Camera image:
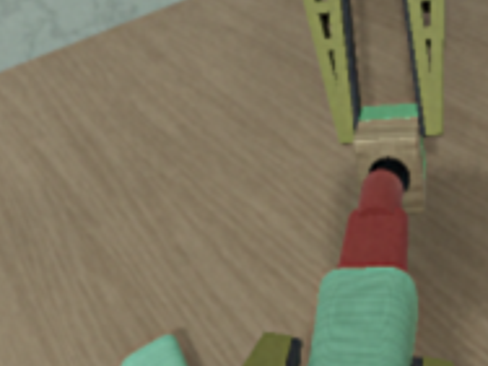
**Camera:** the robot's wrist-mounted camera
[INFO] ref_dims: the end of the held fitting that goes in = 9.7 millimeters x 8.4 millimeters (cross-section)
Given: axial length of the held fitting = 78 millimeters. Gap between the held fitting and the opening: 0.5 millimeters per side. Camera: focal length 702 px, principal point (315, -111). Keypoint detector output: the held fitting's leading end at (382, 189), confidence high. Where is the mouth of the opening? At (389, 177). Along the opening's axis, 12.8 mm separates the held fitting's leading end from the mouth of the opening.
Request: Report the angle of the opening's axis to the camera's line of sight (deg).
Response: 23 deg
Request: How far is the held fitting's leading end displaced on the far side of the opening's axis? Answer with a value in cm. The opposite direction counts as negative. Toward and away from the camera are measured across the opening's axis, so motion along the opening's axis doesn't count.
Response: -0.28
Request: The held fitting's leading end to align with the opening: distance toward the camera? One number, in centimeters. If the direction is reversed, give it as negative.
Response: -0.28
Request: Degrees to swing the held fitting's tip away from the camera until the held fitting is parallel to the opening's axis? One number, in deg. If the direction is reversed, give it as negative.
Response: 1
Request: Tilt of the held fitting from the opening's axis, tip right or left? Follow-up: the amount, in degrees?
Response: Left, 1 deg
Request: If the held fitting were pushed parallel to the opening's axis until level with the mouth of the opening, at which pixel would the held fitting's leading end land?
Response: (386, 164)
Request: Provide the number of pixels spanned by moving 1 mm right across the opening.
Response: 4.6
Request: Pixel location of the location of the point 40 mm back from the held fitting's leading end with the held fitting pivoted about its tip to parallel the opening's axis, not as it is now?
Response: (364, 310)
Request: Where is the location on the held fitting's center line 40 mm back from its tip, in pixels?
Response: (366, 317)
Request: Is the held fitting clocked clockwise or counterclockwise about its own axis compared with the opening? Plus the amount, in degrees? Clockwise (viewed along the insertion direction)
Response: 0 deg
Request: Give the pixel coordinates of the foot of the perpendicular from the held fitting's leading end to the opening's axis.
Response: (385, 204)
